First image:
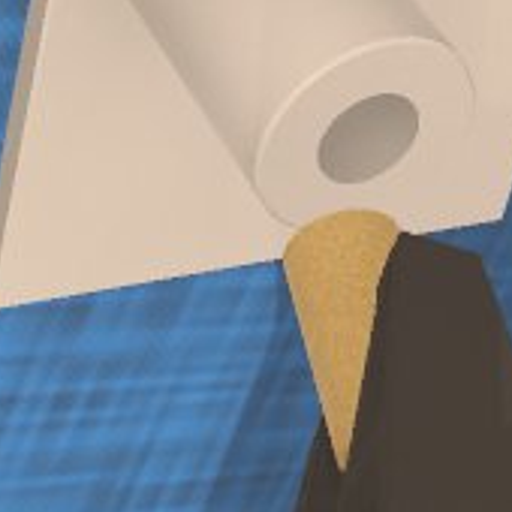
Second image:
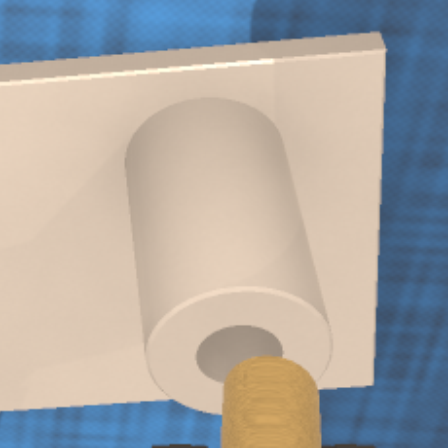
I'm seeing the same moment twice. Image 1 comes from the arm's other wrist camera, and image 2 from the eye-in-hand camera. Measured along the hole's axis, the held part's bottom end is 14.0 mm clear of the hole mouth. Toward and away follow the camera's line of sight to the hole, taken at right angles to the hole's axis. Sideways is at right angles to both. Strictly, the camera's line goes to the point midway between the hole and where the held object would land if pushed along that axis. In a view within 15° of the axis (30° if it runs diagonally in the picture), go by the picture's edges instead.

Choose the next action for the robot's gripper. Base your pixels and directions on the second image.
Tilt the held part's tail end 7.4 deg right and 11.9 deg away from the camera, pivoting on its tip. Move the held part 3 mm left and 10 mm away from the camera. Then guide it straight in.
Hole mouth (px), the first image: (368, 139)
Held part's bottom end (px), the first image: (342, 248)
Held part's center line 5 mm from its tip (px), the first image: (356, 297)
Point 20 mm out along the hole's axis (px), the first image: (479, 291)
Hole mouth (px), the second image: (239, 355)
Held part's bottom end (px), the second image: (270, 394)
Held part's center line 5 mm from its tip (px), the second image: (270, 428)
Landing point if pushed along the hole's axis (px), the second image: (250, 292)
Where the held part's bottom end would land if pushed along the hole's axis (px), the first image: (268, 140)
